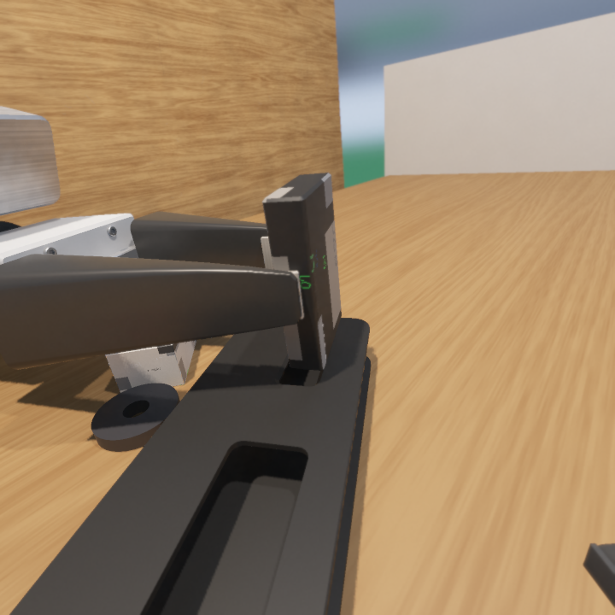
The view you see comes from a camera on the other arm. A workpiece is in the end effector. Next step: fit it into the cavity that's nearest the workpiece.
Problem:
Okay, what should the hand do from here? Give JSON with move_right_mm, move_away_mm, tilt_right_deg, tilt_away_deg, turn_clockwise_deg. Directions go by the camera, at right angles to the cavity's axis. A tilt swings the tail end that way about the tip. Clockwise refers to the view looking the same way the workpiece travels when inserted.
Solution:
{"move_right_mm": -4.8, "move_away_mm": 1.4, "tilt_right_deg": 1, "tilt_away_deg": 3, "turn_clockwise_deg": -2}

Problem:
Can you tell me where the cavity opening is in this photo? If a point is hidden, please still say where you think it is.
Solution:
(308, 352)

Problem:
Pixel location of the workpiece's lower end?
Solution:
(318, 339)

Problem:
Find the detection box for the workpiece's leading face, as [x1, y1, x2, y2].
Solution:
[291, 315, 340, 370]

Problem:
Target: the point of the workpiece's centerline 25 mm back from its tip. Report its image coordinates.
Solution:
(312, 286)

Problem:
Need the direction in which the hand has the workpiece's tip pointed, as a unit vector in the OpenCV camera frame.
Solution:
[0.11, 0.88, 0.47]

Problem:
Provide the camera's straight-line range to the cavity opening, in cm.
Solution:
15.6 cm

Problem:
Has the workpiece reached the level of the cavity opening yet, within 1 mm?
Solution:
no

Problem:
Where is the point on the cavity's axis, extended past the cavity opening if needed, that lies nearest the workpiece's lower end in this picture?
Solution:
(306, 339)

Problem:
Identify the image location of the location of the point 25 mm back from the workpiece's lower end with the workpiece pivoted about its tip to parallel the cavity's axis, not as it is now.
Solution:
(312, 285)

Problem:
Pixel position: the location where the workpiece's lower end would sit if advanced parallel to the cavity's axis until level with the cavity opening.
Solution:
(319, 353)

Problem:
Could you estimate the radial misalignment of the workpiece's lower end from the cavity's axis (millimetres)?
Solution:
5
